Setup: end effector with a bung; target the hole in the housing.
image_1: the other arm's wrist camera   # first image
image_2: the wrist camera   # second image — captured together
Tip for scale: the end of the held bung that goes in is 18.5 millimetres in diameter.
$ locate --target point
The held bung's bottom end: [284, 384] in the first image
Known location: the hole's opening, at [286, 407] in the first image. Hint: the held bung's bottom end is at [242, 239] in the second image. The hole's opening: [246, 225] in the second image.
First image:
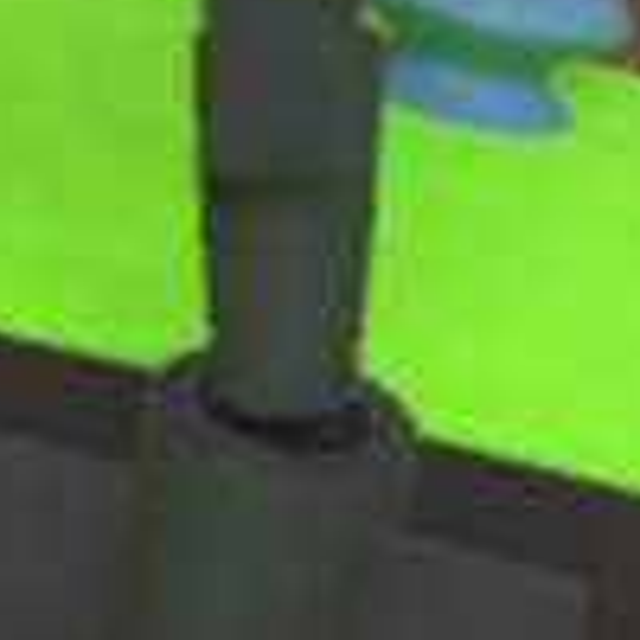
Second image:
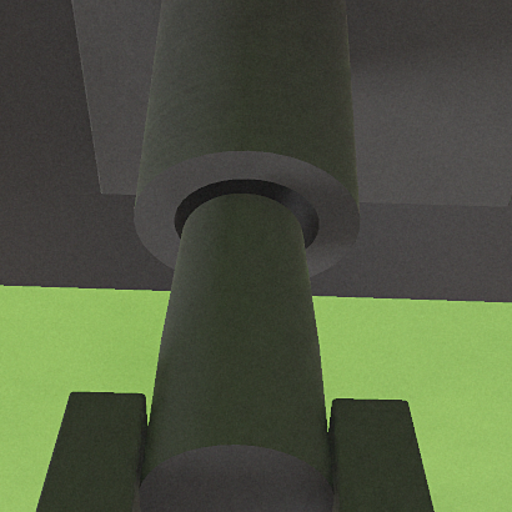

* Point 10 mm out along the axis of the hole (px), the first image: [305, 326]
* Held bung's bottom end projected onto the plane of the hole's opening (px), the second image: [243, 221]
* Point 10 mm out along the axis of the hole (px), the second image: [244, 288]
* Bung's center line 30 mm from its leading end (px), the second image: [237, 434]
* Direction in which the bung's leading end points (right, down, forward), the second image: [0.02, -0.61, 0.79]
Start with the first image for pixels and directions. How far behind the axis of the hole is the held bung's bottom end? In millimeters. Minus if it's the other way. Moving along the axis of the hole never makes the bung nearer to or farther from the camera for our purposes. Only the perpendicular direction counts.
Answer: -0.5
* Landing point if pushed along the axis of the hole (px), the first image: [278, 407]
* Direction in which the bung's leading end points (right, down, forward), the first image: [0.04, 0.87, 0.50]
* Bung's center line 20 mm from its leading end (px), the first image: [287, 209]
